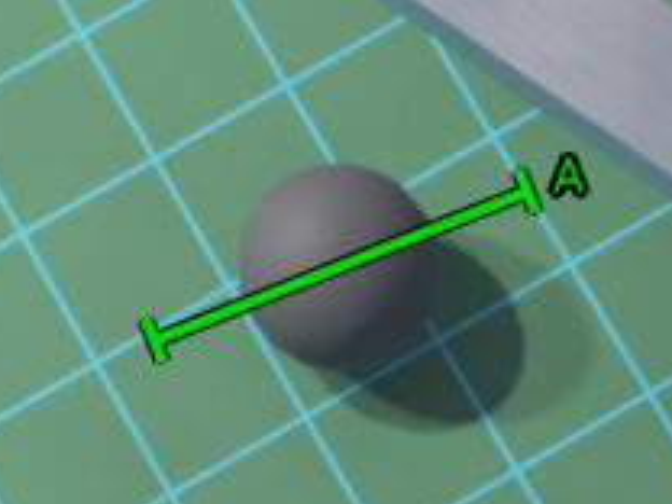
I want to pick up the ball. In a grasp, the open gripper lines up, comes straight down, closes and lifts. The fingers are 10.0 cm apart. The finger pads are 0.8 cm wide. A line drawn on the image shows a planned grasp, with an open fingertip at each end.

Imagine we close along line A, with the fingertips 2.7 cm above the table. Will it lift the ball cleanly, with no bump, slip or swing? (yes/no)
yes
